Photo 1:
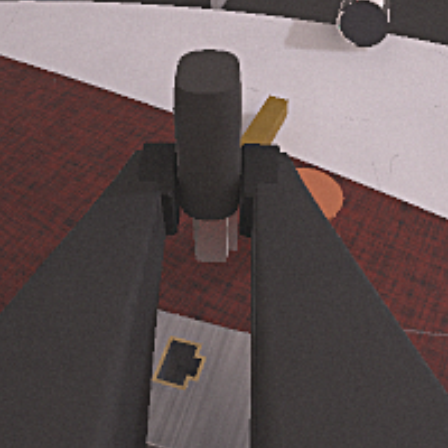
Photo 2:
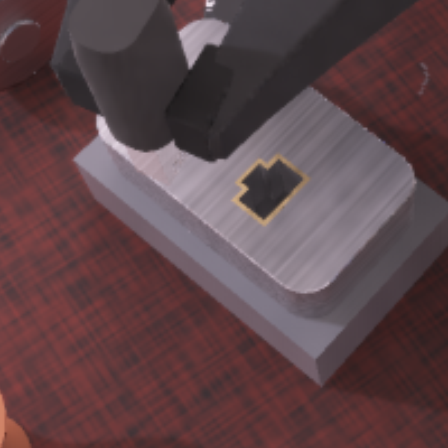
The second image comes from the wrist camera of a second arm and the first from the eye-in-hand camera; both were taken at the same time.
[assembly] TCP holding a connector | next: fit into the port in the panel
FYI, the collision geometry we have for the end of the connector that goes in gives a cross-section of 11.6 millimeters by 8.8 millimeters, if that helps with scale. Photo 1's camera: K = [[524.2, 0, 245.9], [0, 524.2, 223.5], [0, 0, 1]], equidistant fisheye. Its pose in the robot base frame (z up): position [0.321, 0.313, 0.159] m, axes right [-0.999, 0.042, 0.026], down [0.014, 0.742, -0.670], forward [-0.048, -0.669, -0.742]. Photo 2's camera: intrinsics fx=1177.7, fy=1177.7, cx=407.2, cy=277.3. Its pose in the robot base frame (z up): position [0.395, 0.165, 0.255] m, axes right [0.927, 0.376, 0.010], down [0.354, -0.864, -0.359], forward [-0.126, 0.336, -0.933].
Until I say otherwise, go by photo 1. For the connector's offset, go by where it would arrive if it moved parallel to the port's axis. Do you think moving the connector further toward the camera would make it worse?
No
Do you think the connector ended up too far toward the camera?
No
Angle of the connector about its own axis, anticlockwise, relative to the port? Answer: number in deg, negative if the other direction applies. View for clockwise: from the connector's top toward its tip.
15
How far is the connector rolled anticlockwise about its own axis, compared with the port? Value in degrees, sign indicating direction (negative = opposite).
15
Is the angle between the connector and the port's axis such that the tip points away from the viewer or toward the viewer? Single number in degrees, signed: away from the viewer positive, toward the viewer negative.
0
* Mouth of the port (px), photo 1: (177, 362)
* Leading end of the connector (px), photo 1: (212, 241)
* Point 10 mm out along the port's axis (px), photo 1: (173, 343)
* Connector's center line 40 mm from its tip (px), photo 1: (208, 89)
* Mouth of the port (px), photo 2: (271, 189)
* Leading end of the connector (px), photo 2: (169, 152)
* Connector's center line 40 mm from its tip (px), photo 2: (120, 24)
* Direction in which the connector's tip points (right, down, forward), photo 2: [-0.01, 0.36, 0.93]
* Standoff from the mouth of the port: 32.7 mm
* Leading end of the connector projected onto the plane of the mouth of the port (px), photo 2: (199, 226)
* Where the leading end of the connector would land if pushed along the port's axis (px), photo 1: (215, 319)
